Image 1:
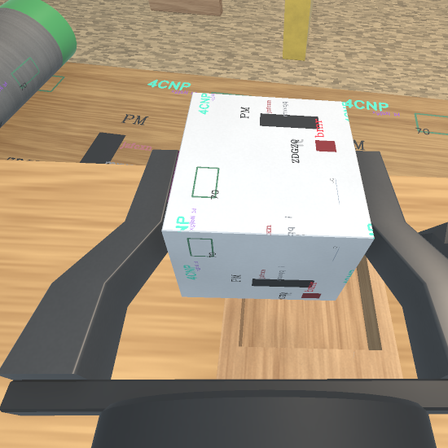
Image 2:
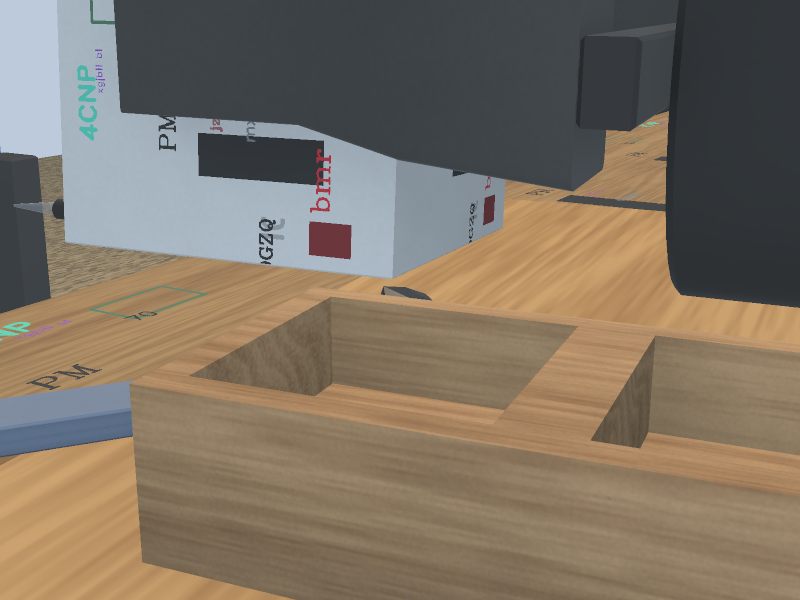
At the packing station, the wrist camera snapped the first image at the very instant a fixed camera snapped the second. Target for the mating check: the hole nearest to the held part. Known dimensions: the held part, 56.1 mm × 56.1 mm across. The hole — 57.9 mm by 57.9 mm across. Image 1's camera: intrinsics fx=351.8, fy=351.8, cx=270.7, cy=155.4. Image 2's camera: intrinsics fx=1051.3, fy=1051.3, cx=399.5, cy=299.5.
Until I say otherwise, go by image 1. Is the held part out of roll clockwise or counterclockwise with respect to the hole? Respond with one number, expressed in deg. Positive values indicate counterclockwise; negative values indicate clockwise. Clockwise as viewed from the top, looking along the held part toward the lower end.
1
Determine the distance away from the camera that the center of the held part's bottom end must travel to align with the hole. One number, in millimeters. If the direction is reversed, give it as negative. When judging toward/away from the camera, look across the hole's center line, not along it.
-6.8
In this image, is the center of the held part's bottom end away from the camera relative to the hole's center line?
Yes
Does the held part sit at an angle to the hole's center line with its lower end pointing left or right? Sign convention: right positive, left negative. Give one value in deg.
-4
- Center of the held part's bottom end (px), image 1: [260, 230]
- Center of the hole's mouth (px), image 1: [306, 278]
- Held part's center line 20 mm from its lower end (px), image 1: [263, 204]
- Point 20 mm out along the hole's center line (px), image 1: [311, 258]
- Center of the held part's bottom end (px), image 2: [302, 235]
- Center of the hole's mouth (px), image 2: [397, 349]
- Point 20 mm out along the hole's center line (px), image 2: [397, 249]
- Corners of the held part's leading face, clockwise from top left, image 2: [65, 243], [242, 205], [502, 228], [392, 279]
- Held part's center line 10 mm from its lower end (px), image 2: [303, 177]
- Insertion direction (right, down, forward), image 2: [0.00, 0.96, 0.27]
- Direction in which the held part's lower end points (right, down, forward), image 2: [-0.03, 0.98, 0.22]
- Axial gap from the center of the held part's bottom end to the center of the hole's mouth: 26.3 mm
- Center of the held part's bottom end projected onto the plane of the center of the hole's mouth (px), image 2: [306, 377]
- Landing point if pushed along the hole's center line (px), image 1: [261, 258]
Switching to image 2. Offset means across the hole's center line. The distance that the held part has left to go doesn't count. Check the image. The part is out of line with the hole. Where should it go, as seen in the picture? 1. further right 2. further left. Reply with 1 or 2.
1
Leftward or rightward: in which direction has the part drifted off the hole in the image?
Leftward
